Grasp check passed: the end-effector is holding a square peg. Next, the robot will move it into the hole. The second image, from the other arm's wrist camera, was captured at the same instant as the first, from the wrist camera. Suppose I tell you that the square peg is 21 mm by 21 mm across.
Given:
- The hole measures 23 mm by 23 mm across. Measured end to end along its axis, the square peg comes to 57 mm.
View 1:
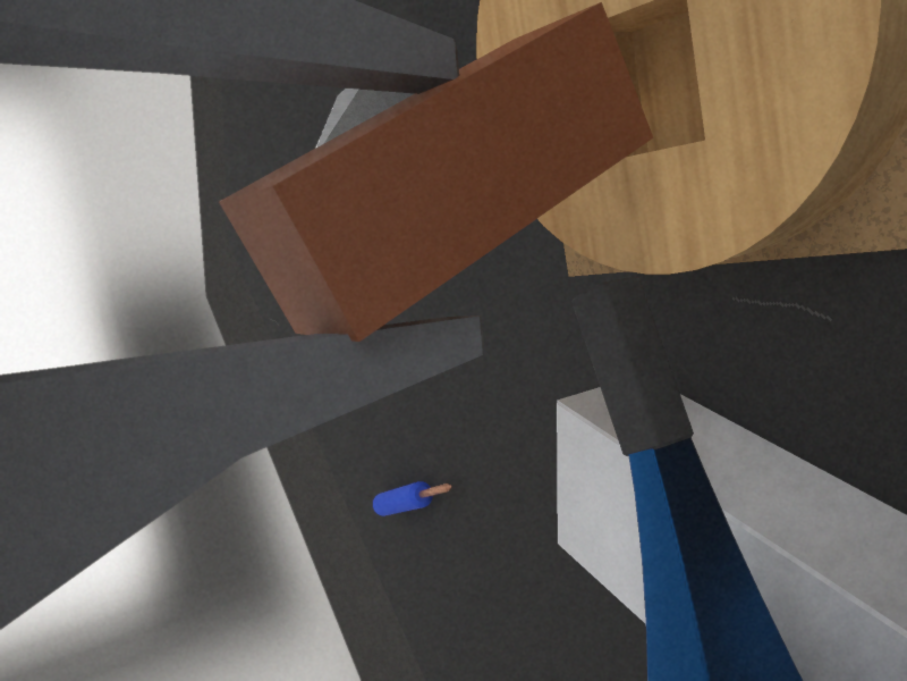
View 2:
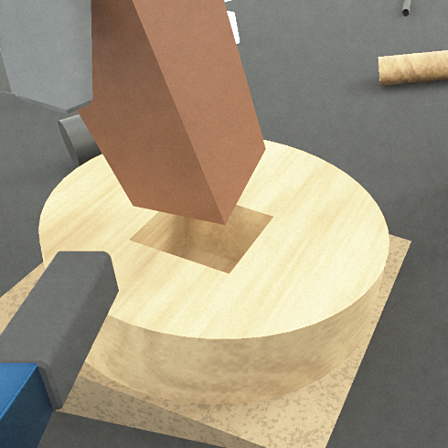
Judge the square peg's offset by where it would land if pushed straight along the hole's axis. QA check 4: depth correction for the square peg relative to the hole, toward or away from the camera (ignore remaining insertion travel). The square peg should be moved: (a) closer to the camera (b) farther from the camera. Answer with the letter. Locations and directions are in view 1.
a

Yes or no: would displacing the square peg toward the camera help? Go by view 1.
Yes

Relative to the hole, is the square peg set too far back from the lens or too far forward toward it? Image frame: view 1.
Too far back from the lens, 1 mm.

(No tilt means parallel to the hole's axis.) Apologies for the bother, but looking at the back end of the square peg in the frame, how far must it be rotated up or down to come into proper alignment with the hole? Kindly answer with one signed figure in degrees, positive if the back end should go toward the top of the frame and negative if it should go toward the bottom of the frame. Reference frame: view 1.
+21°

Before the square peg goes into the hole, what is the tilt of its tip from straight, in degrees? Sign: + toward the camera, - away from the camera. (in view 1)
+5°

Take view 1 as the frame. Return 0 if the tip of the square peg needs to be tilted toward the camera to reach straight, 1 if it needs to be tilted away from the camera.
1

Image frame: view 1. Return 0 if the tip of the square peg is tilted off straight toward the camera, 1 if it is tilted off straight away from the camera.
0
